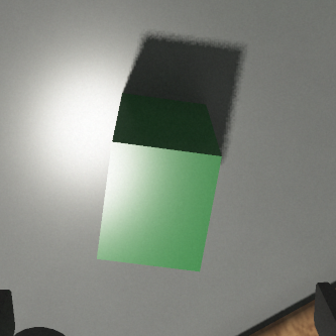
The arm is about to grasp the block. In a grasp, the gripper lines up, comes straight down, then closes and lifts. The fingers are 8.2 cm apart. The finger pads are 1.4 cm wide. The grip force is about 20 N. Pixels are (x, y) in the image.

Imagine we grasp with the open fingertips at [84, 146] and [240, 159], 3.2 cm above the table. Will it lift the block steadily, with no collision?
Yes.
